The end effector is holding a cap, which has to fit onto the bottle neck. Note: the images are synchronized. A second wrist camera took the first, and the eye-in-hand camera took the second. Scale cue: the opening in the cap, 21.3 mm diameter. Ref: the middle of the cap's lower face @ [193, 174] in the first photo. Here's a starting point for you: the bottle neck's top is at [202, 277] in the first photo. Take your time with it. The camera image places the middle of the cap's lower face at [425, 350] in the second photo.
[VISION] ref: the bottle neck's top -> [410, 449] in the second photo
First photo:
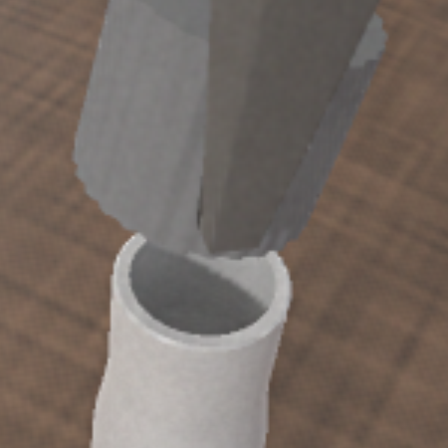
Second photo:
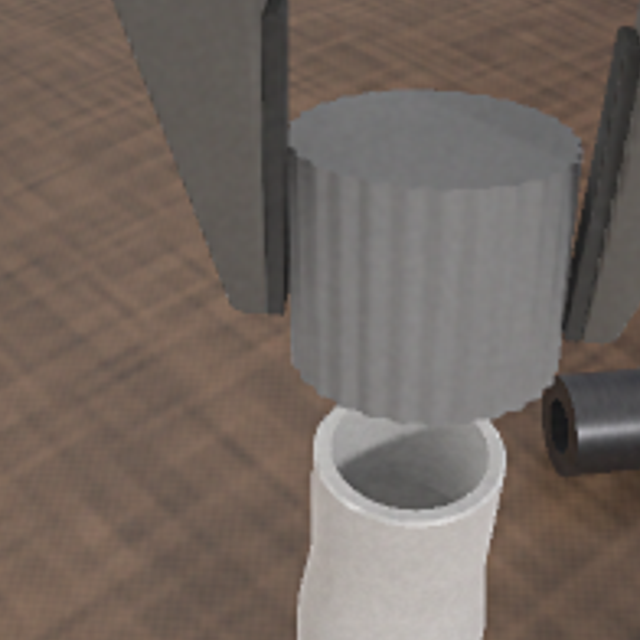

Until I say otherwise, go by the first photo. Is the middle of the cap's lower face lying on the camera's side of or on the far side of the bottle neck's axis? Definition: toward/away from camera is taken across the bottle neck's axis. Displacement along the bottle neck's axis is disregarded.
camera's side
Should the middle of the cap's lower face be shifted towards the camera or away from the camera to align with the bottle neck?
away
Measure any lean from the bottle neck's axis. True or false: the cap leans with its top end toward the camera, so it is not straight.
False
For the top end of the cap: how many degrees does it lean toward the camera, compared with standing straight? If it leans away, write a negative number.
-6°
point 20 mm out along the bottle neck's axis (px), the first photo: [222, 147]
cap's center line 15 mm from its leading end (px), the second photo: [431, 205]
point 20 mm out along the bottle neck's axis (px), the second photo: [425, 306]
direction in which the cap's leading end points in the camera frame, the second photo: [0.01, 0.72, 0.69]
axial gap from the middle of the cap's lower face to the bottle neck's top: 16.8 mm
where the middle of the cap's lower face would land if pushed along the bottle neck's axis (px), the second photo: [411, 468]
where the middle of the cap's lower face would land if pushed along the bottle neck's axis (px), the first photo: [180, 282]
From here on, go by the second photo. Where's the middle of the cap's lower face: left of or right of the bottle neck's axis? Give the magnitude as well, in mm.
0.4 mm right
